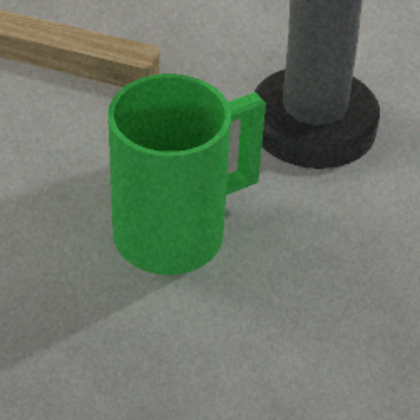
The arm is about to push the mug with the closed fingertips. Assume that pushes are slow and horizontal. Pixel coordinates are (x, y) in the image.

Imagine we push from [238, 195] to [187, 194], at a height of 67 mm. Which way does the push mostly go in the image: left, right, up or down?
left

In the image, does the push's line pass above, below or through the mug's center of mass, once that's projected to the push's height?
Below it

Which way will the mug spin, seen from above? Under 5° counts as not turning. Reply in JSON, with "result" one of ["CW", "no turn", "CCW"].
{"result": "CW"}
